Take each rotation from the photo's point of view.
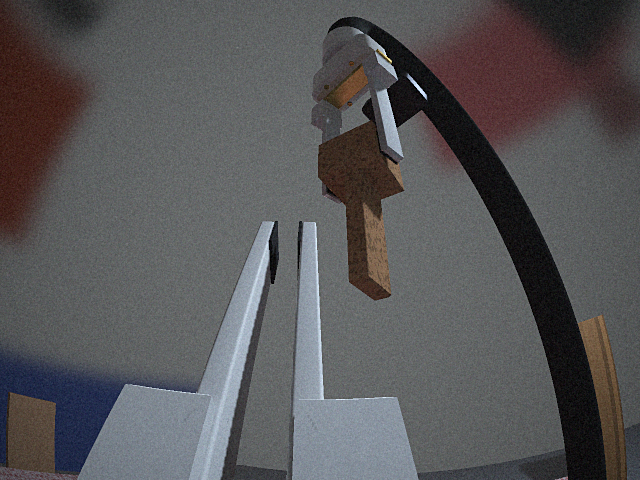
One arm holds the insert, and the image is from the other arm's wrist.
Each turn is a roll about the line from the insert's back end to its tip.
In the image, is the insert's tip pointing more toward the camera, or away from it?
Toward
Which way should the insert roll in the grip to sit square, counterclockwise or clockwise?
Counterclockwise
